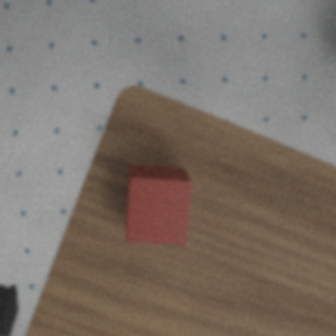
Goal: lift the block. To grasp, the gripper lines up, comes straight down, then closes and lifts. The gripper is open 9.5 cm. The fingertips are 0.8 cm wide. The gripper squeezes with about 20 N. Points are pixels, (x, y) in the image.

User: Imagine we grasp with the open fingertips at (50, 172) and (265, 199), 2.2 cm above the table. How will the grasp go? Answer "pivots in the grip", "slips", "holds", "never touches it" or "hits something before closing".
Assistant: holds
